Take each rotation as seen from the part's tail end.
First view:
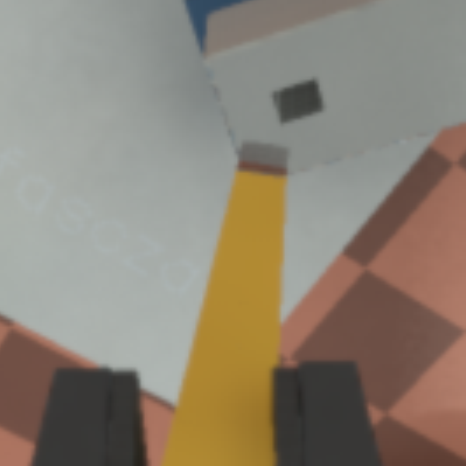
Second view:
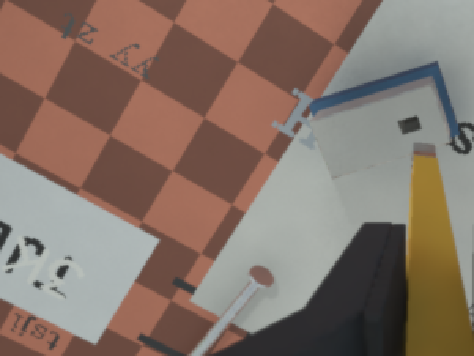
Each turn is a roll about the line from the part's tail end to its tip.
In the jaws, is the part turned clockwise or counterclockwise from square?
Clockwise
